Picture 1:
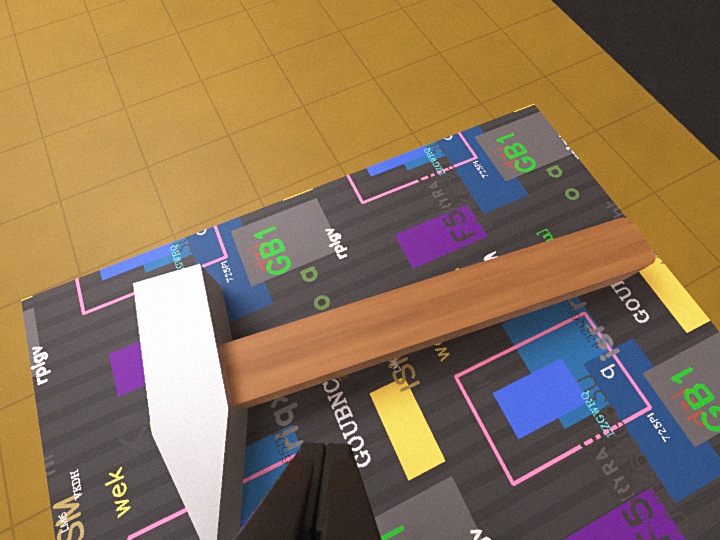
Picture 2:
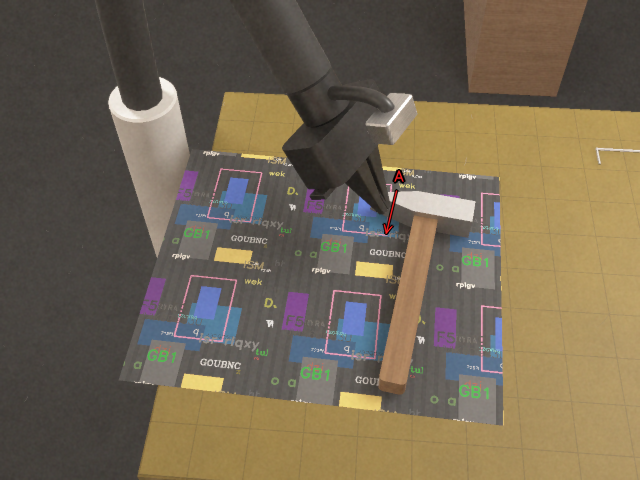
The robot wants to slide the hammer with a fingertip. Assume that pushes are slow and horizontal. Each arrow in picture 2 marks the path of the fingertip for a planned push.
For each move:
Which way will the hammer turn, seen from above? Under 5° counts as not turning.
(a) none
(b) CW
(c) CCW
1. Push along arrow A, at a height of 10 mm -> c
